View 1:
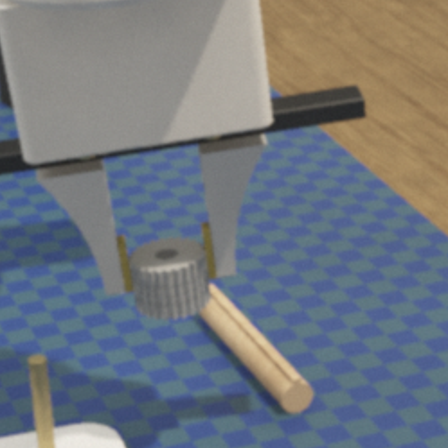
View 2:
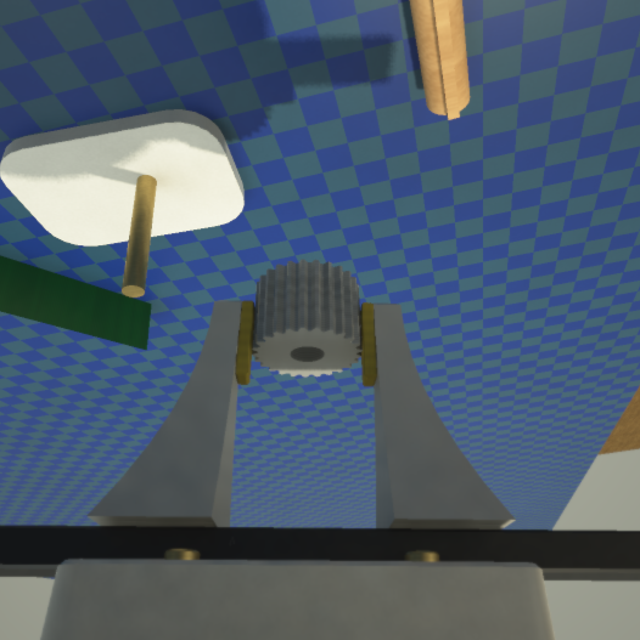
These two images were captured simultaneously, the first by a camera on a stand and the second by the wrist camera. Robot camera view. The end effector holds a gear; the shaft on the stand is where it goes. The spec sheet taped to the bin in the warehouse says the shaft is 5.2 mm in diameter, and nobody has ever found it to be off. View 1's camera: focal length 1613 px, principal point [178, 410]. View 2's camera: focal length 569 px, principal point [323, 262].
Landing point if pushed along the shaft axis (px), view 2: [304, 254]
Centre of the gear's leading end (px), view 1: [173, 301]

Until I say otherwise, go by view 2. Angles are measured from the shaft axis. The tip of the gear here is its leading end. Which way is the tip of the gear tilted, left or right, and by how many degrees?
Right, 4 degrees

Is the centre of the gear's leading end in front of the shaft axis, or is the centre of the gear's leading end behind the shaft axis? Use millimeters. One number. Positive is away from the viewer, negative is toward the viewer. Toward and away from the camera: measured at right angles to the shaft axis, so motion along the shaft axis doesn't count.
-17

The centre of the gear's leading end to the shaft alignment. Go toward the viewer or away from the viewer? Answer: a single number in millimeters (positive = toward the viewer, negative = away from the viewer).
-17
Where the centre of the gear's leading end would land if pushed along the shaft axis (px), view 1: [175, 329]
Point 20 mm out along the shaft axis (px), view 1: [30, 297]
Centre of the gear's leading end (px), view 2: [307, 288]
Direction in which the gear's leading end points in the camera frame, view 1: [0.12, 0.84, 0.52]
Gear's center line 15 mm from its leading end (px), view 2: [307, 351]
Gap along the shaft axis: 9 mm
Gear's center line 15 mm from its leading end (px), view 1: [167, 255]
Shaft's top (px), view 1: [37, 359]

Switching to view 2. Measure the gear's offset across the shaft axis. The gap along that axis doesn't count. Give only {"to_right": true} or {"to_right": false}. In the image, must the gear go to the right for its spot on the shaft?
{"to_right": false}

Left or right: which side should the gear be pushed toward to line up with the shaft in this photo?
left
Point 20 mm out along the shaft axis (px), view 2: [123, 369]
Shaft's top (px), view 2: [133, 291]
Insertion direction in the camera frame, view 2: [-0.09, -0.82, 0.57]
